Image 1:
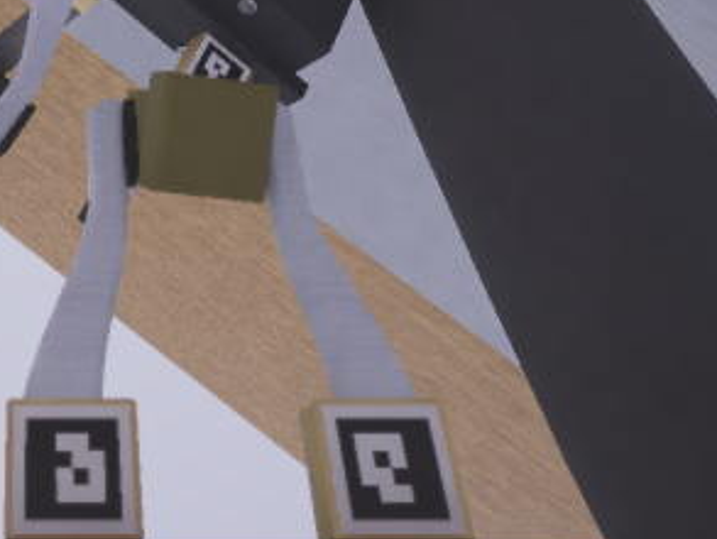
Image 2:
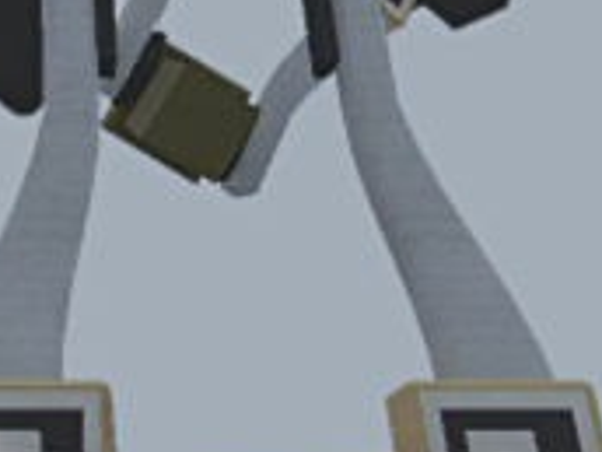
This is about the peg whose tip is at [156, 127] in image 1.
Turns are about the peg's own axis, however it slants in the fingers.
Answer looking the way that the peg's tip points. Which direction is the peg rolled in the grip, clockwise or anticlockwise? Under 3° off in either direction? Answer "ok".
clockwise

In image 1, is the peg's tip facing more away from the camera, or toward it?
away

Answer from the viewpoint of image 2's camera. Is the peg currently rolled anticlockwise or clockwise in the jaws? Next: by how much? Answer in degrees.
anticlockwise, 7°

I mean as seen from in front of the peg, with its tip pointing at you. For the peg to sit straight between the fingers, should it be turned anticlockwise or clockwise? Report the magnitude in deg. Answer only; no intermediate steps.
clockwise, 7°
